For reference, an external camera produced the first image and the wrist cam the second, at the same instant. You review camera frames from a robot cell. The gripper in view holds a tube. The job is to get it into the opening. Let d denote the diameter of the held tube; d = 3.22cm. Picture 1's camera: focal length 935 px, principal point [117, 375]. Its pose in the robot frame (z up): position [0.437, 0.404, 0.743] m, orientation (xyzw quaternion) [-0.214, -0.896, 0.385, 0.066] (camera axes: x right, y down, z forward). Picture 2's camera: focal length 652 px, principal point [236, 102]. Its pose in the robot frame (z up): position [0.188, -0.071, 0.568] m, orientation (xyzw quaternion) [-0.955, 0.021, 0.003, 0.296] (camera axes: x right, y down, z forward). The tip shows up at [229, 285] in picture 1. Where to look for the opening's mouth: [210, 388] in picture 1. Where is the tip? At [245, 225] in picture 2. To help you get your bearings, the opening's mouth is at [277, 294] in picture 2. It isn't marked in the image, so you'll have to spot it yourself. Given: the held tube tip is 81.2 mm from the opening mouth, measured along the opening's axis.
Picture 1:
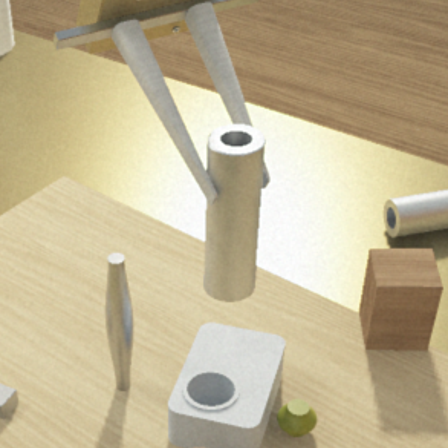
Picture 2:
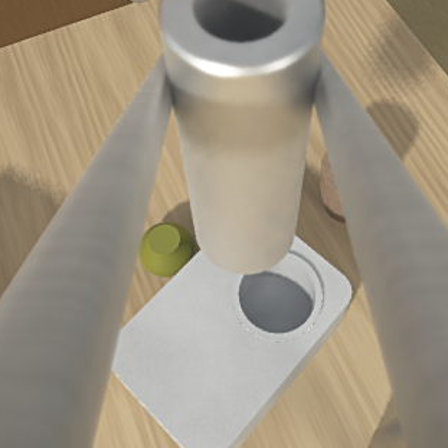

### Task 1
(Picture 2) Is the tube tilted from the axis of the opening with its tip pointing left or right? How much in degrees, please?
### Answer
0°
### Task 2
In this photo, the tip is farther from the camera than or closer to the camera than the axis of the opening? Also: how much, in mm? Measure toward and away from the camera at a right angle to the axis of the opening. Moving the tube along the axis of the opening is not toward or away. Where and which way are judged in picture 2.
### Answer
Closer, 5.2 mm
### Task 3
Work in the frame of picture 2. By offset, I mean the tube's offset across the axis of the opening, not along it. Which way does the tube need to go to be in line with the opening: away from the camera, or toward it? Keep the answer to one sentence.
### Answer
It needs to go away from the camera.
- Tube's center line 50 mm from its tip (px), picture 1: [232, 218]
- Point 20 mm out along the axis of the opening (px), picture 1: [211, 367]
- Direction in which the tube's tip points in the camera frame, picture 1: [0.05, 0.72, 0.70]
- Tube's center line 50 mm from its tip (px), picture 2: [243, 145]
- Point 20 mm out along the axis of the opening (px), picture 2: [278, 277]
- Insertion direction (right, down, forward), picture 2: [0.02, 0.57, 0.82]
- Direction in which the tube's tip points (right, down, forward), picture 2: [0.02, 0.57, 0.82]
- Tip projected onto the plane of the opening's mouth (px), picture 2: [246, 304]
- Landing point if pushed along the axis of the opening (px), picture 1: [224, 378]
